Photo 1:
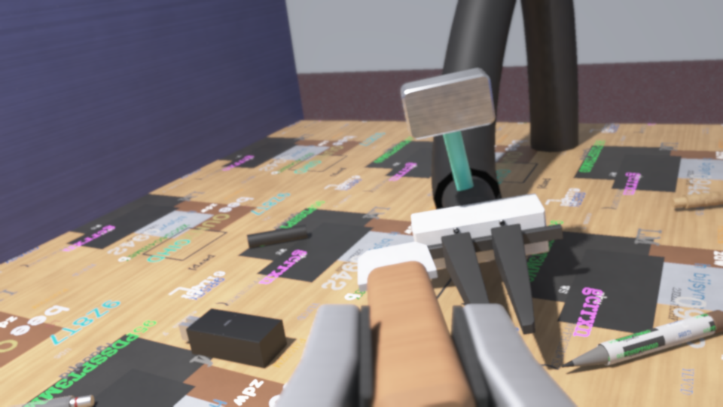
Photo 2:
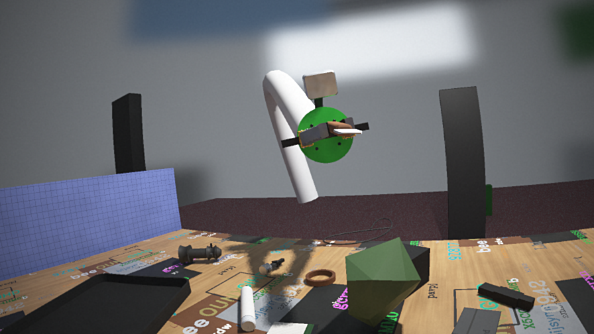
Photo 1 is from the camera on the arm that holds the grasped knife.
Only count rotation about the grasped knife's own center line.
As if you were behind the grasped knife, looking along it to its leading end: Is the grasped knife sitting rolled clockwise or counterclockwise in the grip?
counterclockwise
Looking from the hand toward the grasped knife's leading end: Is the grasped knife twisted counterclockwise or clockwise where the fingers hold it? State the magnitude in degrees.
counterclockwise, 11.2°
